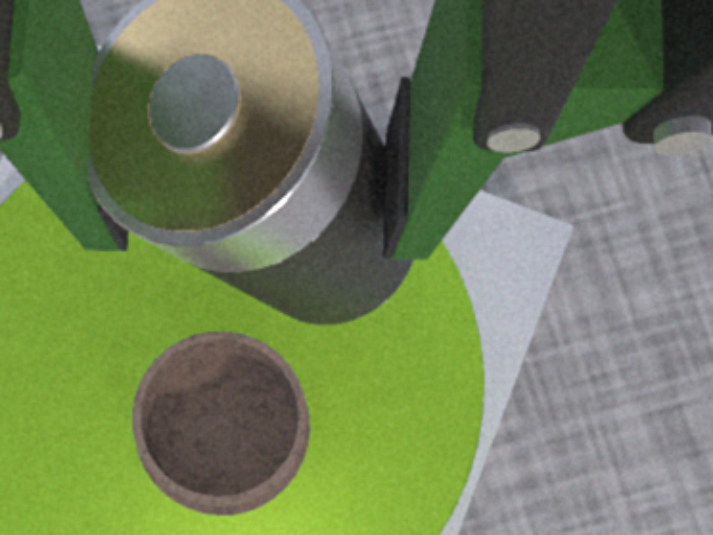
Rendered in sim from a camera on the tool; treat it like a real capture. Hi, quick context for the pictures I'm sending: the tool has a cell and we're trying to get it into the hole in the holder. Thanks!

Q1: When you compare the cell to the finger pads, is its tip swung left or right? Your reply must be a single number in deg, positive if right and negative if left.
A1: 18
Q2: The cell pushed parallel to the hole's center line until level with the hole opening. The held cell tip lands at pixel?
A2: [315, 288]
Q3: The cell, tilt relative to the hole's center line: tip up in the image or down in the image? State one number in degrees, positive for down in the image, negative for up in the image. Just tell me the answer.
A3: -4
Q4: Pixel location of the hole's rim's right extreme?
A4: [298, 416]
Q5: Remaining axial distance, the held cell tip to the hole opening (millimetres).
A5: Hard to tell when looking along the axis: roughly 26 to 45 mm. A side view would settle it.
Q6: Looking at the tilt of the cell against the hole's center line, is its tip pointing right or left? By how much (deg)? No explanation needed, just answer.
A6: 21° right
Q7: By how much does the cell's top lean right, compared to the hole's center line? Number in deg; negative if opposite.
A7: -21
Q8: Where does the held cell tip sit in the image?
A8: [330, 238]
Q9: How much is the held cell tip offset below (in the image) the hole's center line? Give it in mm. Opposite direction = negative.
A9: -29
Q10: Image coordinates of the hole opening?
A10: [219, 416]
